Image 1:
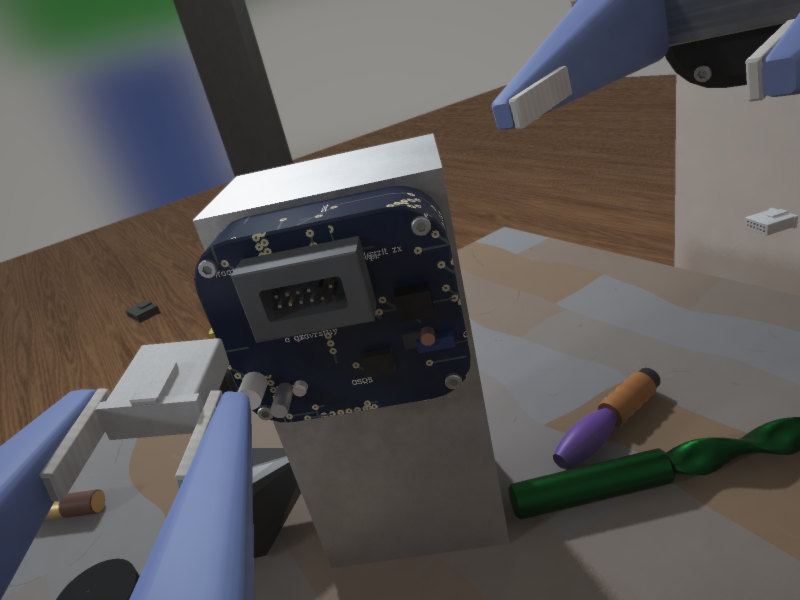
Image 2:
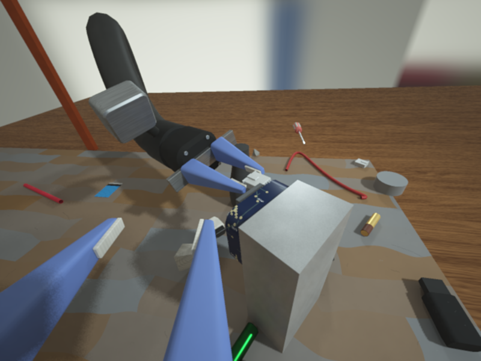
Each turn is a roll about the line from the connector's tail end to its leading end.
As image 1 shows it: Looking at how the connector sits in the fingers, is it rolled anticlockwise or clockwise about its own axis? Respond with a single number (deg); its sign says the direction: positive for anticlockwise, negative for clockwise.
7

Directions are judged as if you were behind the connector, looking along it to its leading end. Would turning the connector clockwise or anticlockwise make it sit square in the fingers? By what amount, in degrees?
7 degrees clockwise

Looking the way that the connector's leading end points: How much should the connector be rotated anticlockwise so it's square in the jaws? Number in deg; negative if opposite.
-7
